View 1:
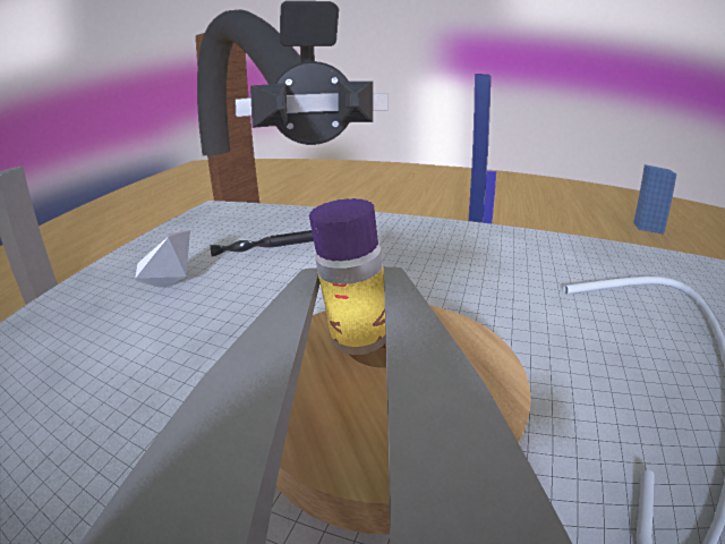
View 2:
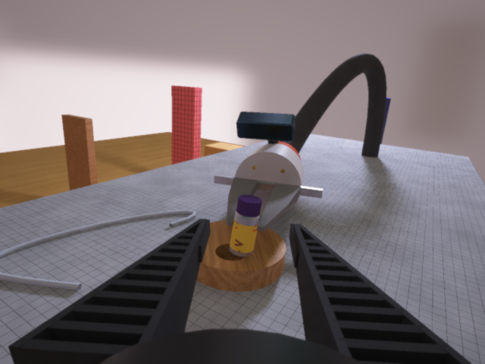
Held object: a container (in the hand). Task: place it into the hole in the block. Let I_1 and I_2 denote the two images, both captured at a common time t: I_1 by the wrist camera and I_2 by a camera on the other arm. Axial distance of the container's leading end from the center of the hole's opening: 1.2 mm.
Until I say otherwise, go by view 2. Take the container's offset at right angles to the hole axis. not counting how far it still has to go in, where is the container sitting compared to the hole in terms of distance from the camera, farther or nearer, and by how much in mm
nearer, 1.8 mm
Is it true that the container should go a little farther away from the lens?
Yes
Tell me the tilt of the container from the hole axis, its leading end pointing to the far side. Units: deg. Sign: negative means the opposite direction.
-1
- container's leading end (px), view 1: [361, 339]
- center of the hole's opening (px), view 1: [384, 342]
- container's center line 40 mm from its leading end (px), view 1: [345, 238]
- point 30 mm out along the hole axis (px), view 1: [383, 267]
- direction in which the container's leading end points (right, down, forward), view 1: [0.12, 0.86, 0.49]
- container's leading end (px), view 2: [240, 252]
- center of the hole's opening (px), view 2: [231, 251]
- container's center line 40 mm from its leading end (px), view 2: [248, 209]
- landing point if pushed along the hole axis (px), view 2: [240, 253]
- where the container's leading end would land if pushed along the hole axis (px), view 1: [361, 342]
